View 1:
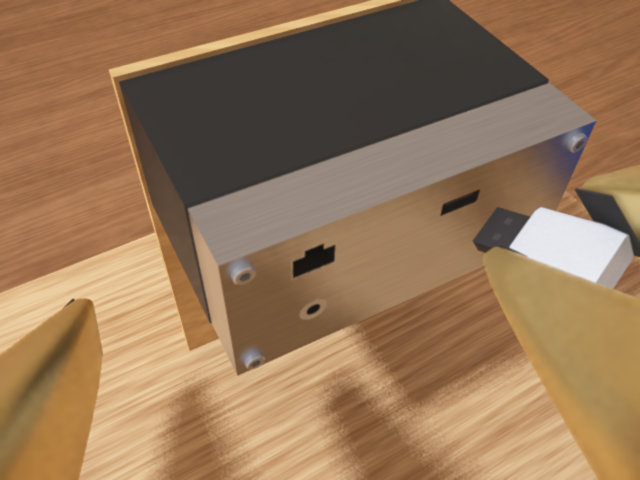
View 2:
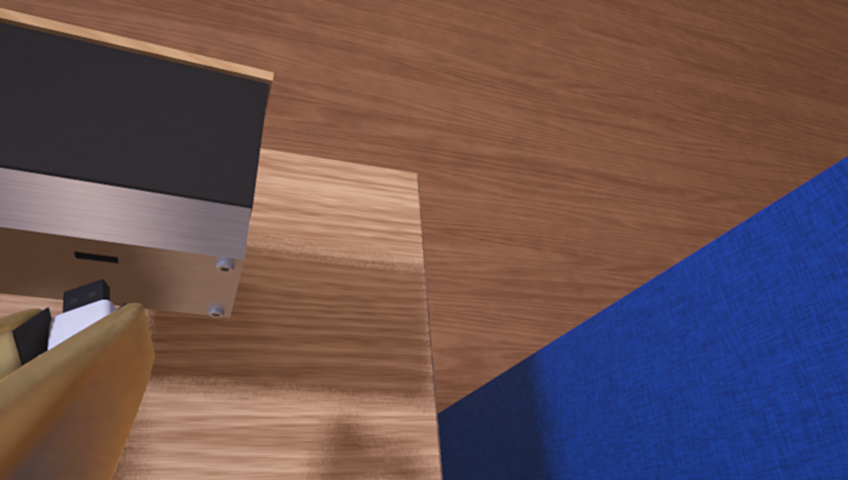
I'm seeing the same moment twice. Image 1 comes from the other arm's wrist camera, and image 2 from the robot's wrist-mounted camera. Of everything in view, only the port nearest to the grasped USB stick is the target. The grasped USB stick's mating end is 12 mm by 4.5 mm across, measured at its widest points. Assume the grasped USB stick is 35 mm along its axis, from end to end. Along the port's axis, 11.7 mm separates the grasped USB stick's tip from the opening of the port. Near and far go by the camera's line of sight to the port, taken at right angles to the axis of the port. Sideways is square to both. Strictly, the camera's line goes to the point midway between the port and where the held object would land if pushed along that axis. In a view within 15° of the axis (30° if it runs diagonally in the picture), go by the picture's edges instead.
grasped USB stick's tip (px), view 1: [487, 228]
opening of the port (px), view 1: [460, 202]
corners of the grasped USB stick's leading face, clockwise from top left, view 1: [496, 206], [502, 216], [477, 250], [471, 240]
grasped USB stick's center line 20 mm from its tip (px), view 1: [555, 250]
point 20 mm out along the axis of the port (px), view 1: [506, 252]
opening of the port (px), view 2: [96, 257]
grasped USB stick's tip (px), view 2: [87, 289]
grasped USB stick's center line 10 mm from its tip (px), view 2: [86, 312]
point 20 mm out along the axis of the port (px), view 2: [81, 315]
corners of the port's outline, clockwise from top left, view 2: [73, 251], [117, 256], [118, 263], [75, 258]
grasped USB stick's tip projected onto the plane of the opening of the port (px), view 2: [96, 255]
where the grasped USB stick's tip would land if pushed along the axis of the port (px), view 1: [460, 199]
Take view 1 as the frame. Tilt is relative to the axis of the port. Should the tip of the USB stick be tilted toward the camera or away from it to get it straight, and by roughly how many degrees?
Toward the camera, 11°
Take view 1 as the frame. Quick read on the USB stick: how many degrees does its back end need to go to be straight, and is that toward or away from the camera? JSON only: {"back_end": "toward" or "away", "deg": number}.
{"back_end": "away", "deg": 11}
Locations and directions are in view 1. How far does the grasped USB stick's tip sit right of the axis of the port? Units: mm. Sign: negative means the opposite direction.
+0.6
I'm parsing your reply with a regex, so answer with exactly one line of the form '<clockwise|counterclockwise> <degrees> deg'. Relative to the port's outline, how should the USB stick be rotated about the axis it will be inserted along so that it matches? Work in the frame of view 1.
clockwise 24 deg
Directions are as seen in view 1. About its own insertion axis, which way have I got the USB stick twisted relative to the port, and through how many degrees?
Counterclockwise, through 24 degrees.
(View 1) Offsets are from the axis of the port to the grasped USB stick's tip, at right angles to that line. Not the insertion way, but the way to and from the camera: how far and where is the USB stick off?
1.0 mm too close to the camera
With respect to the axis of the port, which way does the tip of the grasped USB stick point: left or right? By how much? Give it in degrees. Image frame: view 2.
left, 9 degrees
